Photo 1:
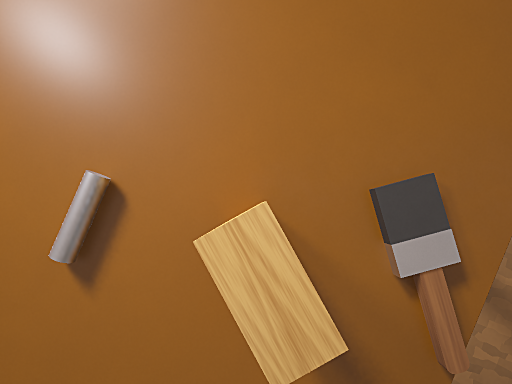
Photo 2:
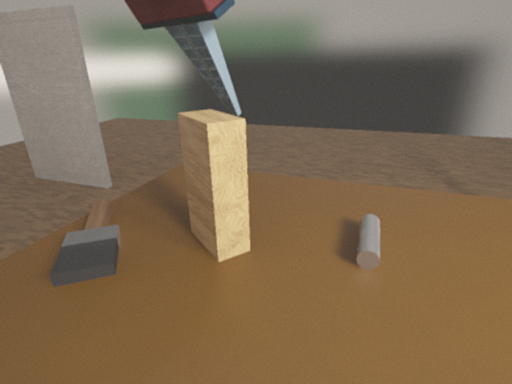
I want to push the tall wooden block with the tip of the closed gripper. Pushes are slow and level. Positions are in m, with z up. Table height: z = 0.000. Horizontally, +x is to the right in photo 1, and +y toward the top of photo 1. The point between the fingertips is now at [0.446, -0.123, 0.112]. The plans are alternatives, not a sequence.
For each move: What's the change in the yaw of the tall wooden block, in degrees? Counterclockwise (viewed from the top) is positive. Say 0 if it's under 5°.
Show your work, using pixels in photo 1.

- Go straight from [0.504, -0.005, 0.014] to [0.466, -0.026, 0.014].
Center of mass: [265, 263]
Path: [307, 202] to [257, 230]
Looking along the push, its line passes 0.016 m right of the center of mass.
Pushing on the right turns it counterclockwise.
Answer: 19

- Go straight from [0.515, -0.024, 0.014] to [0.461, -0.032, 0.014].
Center of mass: [265, 263]
Path: [321, 228] to [251, 237]
Looking along the push, its line passes 0.011 m right of the center of mass.
Pushing on the right turns it counterclockwise.
Answer: 32
